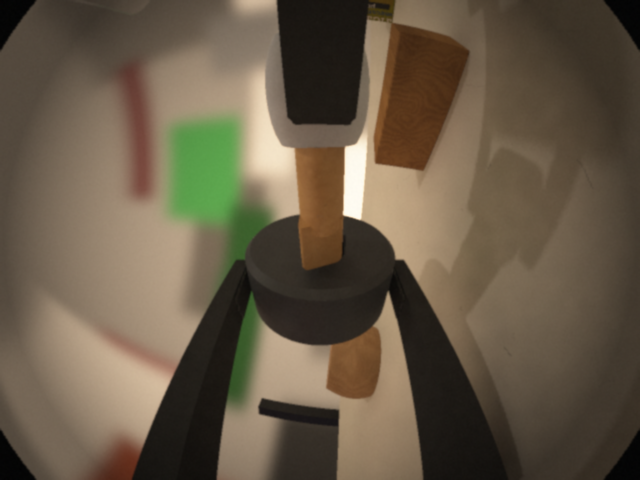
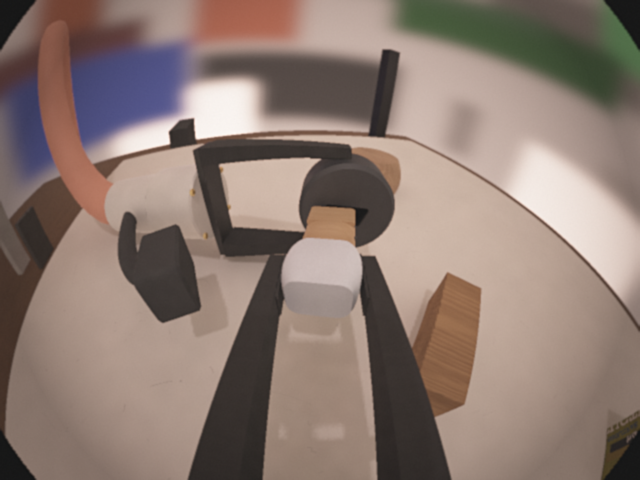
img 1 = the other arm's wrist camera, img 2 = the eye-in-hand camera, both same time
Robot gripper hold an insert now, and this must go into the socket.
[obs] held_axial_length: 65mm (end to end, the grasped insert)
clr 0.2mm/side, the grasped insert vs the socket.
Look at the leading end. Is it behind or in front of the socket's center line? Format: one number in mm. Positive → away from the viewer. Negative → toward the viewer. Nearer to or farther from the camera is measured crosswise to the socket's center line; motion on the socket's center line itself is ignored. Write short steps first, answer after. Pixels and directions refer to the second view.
The second view: leading end at [333, 216], socket at [345, 216]
The first view: leading end at [322, 245], socket at [327, 242]
Let g be the gap along the axis, d the offset away from the second view's camera, and s the offset to the right in the second view
s ≈ -7.7 mm
In the second view it looks -1.2 mm out along the axis: 0.51 g + 0.86 d + 0.05 s = -1.2
In the first view it looks -1.1 mm out along the axis: 0.85 g + 0.09 d + 0.51 s = -1.1
Solving: g = 3.7 mm, d = -3.1 mm
=> -3.1
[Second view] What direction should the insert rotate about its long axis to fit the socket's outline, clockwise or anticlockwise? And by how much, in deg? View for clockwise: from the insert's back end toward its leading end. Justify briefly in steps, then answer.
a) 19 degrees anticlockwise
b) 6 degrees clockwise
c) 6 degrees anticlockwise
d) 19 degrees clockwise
Across its leading end, its midline runs from [313, 215] to [352, 217]
Matched to the socket, that would run from [313, 213] to [352, 219]
So it's rolled about 6° anticlockwise
=> b
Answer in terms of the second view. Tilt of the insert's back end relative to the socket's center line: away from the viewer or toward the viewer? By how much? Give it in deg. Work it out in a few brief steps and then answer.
If it were straight, the insert would be seen about 30° from end-on
It's seen about 28° from end-on
Its back end leans 30 - 28 = 2° toward the viewer, so its leading end points away from the viewer
=> Toward, 2 degrees
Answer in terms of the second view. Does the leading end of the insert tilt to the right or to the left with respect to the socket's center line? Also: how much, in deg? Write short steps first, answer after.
Leading end at [333, 216]
50 mm back along its center line: [322, 273]
If it were straight, that would be at [336, 277]
The difference has a component of 13.3 px to the left
At about 2.4 px/mm, that's 13.3 / 2.4 = 5.5 mm
Its back end leans asin(5.5 / 50) = 6° that way, so its leading end points to the right
=> Right, 6 degrees
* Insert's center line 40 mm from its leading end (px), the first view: [319, 129]
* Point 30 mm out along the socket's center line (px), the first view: [329, 166]
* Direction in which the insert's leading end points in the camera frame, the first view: [0.03, 0.79, 0.61]
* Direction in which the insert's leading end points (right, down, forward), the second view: [0.13, -0.56, 0.82]
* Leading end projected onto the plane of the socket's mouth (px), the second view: [332, 213]
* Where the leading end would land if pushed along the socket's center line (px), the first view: [322, 254]
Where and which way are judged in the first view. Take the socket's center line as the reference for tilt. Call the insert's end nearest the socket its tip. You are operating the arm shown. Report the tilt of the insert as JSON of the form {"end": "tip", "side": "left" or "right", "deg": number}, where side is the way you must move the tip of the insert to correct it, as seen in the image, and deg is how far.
{"end": "tip", "side": "left", "deg": 2}
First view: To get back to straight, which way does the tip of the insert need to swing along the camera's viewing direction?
Toward the camera
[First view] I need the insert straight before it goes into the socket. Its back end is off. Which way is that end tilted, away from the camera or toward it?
Toward the camera.
